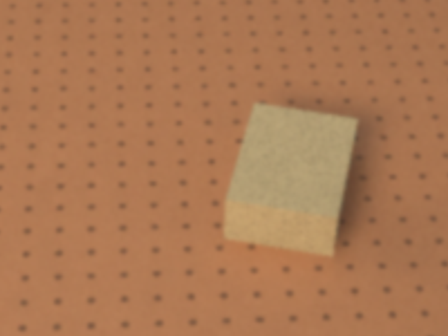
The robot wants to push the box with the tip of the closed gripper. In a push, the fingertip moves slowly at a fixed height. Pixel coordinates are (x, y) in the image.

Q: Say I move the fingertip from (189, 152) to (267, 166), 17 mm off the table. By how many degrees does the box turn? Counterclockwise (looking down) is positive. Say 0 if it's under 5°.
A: 0
